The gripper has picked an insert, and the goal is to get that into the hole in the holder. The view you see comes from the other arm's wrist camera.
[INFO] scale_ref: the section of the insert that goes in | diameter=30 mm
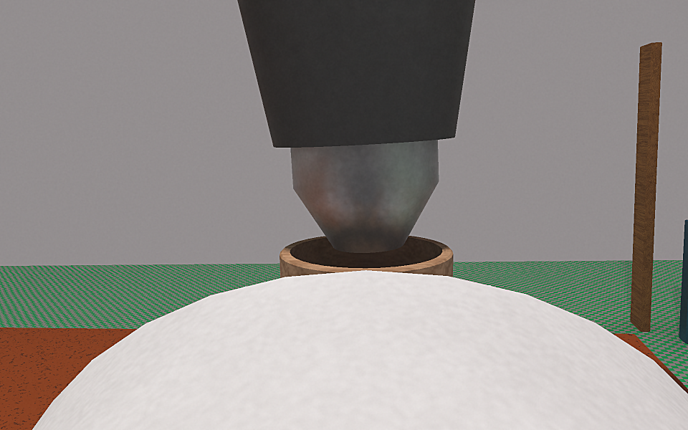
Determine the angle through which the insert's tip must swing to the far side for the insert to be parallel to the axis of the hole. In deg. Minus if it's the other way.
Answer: 0
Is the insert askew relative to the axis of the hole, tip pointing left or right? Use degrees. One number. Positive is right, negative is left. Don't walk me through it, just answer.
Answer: 2
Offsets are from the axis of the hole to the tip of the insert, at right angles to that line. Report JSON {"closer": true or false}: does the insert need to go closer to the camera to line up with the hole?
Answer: {"closer": true}
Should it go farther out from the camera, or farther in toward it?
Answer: Farther in toward the camera, 2.2 mm.
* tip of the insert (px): [368, 245]
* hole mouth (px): [365, 249]
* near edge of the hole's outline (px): [365, 268]
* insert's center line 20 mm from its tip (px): [363, 149]
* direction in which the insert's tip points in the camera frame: [0.05, 0.99, 0.15]
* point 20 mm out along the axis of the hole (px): [364, 152]
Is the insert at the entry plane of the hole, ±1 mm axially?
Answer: yes
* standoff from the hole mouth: 0.4 mm
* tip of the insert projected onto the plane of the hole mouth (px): [368, 247]
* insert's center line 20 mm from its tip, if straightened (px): [367, 149]
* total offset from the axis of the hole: 2.3 mm
